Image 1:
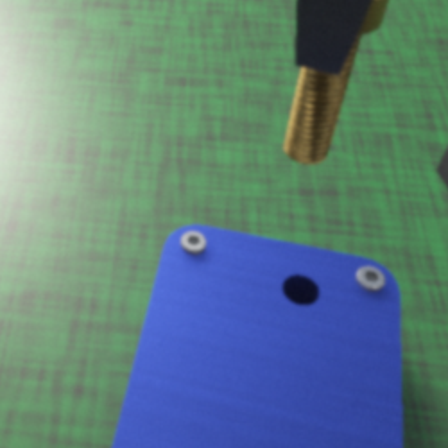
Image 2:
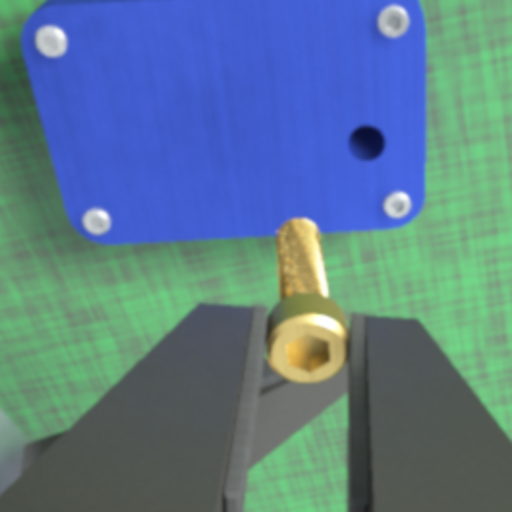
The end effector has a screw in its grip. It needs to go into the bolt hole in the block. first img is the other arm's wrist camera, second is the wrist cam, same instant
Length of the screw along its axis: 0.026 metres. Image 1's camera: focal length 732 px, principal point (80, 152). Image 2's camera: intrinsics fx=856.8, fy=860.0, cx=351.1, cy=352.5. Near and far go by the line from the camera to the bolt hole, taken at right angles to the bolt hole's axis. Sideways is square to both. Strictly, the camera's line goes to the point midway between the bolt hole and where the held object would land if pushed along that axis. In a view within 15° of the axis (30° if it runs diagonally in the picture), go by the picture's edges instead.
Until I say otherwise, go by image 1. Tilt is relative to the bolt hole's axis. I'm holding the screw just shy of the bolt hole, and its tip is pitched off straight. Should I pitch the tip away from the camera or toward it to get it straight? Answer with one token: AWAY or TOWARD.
AWAY
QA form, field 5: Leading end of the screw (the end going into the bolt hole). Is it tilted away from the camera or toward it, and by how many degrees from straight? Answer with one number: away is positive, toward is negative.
-4°
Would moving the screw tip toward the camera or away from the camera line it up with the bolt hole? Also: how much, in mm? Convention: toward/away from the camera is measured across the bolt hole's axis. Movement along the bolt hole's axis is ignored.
away, 11 mm
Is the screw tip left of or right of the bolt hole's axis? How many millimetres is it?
left, 5 mm
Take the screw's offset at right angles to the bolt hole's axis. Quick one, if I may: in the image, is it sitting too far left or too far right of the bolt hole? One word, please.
left
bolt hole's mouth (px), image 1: (300, 289)
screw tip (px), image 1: (305, 151)
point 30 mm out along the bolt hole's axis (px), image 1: (334, 183)
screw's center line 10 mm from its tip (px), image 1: (320, 92)
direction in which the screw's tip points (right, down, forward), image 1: [0.01, 0.75, 0.67]
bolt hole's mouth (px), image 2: (366, 143)
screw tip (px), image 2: (298, 236)
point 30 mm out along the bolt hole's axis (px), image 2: (373, 220)
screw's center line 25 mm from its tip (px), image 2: (308, 345)
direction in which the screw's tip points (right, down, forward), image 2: [-0.09, -0.59, 0.80]
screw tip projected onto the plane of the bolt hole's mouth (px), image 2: (305, 110)
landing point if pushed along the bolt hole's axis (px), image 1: (258, 330)
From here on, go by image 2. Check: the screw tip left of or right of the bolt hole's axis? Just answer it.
left
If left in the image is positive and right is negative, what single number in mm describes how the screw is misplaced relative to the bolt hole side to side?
+11 mm
